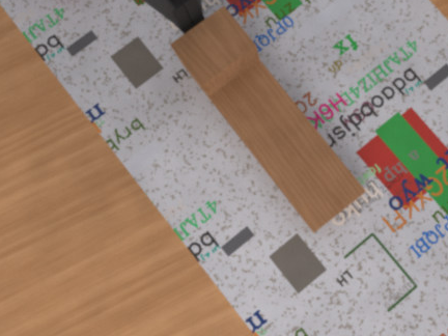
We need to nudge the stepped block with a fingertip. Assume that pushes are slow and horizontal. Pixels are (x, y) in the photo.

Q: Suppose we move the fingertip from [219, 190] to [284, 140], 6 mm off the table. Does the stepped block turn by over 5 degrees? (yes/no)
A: yes
